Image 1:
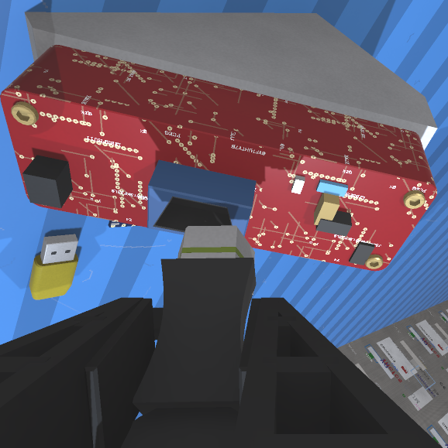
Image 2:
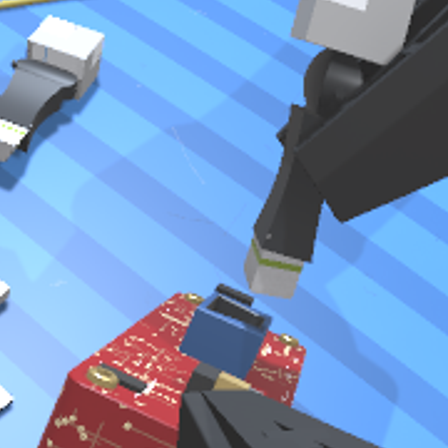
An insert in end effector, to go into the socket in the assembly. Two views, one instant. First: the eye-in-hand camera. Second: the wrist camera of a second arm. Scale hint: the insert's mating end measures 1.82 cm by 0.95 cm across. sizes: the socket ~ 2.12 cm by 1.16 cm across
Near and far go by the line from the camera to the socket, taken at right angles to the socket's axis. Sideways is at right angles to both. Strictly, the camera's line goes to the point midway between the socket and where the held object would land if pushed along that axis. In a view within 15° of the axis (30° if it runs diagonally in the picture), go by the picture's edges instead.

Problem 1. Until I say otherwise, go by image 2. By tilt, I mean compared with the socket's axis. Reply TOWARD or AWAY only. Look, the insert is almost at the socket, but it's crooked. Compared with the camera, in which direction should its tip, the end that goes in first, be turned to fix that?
TOWARD
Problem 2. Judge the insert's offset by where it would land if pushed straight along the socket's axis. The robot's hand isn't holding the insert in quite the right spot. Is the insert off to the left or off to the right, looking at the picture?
It's off to the right.
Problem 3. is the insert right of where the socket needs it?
yes
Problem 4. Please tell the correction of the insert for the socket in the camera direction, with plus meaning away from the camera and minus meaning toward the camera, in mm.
+5.3 mm
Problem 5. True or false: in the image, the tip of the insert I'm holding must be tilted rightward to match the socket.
False
